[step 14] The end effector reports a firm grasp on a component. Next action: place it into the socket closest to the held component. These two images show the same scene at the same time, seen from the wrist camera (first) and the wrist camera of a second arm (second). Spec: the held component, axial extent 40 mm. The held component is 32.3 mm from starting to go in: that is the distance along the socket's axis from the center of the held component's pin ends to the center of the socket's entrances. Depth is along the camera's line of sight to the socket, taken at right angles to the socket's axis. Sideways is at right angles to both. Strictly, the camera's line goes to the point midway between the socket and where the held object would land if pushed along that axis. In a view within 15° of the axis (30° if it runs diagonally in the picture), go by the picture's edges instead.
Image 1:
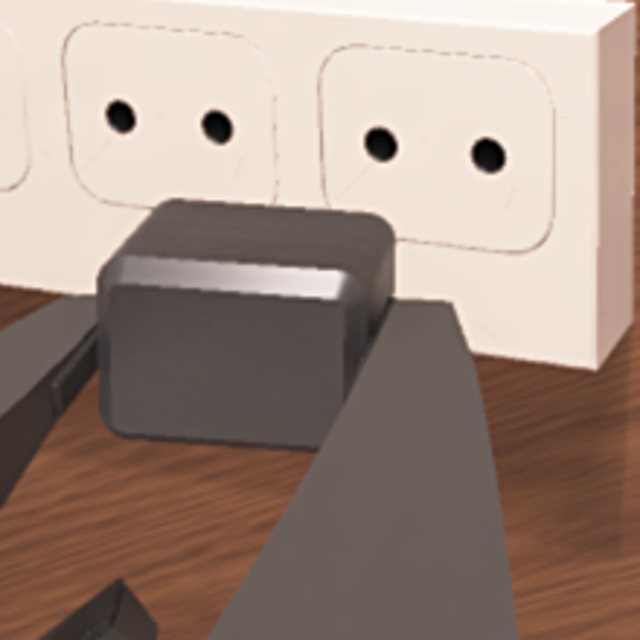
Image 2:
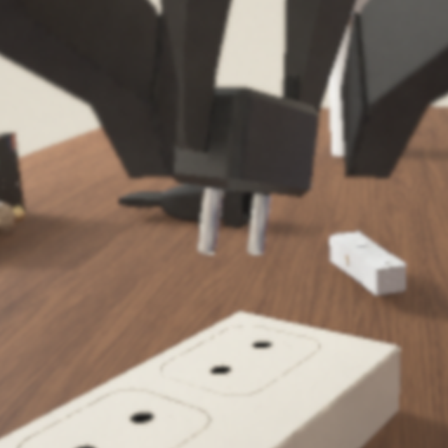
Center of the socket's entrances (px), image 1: [434, 150]
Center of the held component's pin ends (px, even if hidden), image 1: [304, 237]
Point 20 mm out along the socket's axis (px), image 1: [379, 189]
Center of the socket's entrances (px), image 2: [242, 356]
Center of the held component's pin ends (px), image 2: [232, 253]
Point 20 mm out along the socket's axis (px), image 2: [237, 289]
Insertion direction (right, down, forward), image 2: [0.05, 0.94, 0.33]
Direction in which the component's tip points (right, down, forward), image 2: [-0.12, 0.99, 0.12]
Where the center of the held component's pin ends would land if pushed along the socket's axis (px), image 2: [240, 368]
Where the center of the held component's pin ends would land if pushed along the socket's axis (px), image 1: [400, 169]
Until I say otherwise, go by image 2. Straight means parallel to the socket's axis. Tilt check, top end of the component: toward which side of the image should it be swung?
Left
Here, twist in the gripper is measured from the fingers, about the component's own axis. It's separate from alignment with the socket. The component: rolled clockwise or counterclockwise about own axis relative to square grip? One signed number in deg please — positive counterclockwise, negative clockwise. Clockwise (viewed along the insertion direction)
-4
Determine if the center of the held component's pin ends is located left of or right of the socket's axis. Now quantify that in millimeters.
1 mm left
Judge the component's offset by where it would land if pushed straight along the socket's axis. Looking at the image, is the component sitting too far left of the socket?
Yes
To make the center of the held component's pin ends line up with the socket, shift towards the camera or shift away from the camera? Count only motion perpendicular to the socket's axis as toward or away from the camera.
Away
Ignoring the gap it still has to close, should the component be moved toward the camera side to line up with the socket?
No
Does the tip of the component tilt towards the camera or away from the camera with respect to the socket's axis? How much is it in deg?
12° towards
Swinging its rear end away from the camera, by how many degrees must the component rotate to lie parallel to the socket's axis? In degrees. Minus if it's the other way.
-12
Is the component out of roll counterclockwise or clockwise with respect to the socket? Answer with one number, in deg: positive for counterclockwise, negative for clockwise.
-4
